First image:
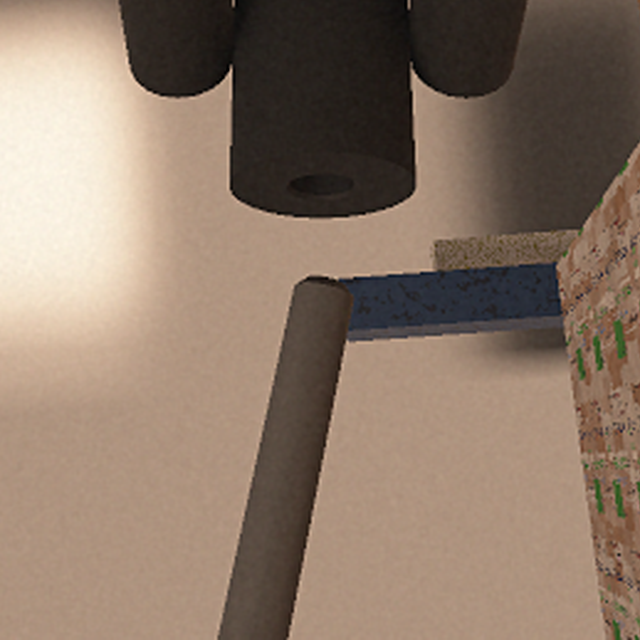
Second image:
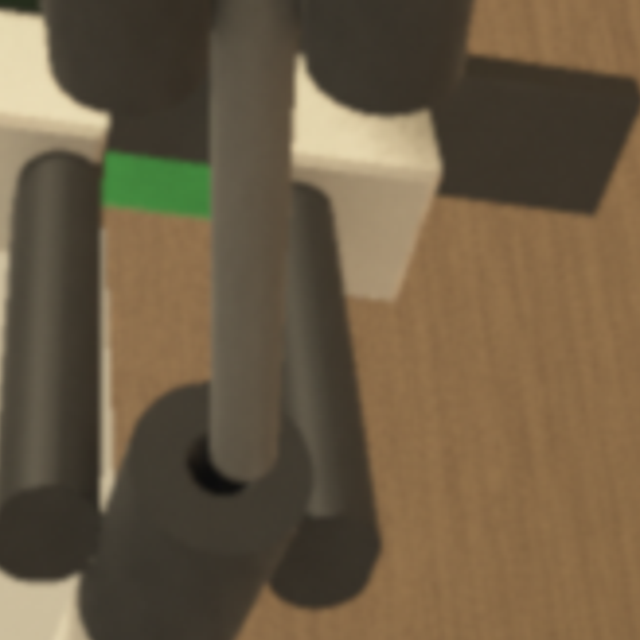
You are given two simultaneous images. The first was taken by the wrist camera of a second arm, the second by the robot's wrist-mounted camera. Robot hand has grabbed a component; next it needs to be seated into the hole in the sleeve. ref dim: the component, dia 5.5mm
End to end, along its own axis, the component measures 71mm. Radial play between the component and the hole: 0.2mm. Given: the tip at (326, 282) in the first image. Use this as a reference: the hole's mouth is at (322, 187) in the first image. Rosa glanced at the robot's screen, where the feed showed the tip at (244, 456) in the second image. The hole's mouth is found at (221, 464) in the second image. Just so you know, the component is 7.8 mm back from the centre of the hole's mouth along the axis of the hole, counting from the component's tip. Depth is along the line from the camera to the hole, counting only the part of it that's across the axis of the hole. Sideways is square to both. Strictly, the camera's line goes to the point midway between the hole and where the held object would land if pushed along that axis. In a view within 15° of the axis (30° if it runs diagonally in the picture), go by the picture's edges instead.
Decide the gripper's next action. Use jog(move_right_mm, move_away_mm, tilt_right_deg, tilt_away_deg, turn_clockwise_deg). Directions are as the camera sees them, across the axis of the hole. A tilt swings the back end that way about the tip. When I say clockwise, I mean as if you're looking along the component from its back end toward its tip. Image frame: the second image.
jog(-1.5, 2.9, 11, 5, 0)
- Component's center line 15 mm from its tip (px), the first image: (290, 453)
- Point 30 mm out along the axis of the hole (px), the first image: (327, 547)
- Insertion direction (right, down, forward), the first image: [0.00, -0.89, 0.46]
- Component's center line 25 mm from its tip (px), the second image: (248, 293)
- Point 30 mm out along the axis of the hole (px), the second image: (305, 279)
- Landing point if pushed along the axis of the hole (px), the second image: (224, 498)
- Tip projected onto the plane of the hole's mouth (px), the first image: (325, 200)

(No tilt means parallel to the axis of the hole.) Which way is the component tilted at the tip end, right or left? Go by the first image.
Right

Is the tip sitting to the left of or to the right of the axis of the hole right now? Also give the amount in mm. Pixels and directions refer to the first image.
0 mm
